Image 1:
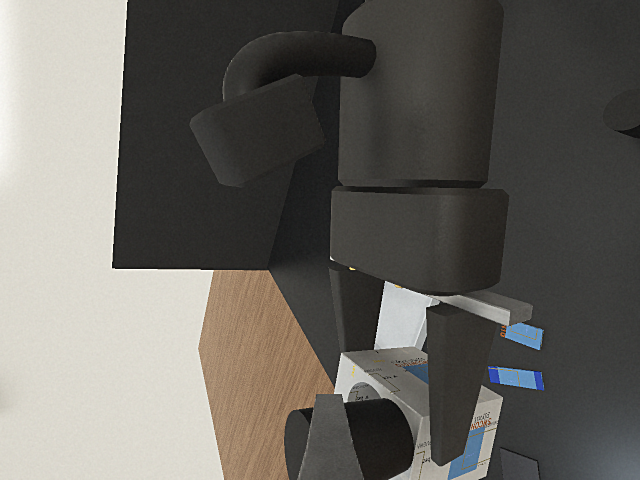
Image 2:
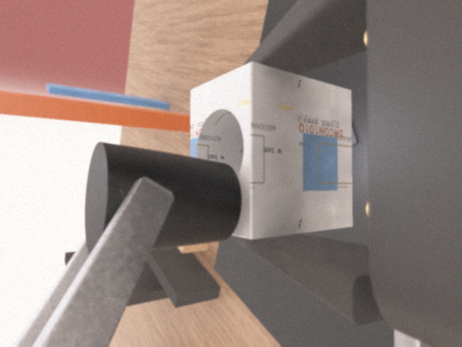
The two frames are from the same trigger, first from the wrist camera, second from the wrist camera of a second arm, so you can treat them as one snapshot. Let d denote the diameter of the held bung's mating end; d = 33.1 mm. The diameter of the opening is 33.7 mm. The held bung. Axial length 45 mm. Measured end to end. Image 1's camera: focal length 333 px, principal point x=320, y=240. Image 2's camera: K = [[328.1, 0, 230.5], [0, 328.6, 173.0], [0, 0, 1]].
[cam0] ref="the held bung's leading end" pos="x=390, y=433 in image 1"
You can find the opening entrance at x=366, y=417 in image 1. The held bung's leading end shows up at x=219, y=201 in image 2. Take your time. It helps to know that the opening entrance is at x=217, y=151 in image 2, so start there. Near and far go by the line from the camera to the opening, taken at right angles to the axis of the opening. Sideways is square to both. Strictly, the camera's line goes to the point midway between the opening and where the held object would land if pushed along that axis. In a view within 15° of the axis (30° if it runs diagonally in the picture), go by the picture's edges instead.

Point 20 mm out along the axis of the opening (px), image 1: x=333, y=424
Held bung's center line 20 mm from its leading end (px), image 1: x=354, y=443
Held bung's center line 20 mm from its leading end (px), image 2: x=170, y=200
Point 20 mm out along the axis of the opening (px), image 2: x=172, y=147
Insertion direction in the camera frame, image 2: [0.80, 0.02, 0.59]
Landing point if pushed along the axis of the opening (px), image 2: x=225, y=201
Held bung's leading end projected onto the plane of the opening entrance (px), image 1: x=395, y=432

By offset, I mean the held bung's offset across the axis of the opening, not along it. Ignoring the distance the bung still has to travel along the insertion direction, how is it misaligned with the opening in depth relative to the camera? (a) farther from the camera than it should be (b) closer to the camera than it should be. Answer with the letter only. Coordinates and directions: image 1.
b

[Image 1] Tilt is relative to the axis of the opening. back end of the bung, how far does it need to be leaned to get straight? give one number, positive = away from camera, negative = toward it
-5°

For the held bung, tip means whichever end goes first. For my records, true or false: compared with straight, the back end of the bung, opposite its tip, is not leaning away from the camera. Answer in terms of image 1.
False

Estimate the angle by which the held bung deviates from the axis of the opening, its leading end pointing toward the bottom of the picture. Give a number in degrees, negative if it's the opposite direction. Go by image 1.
-1

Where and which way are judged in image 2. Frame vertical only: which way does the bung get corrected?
Toward the top

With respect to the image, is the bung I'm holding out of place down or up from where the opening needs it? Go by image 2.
down
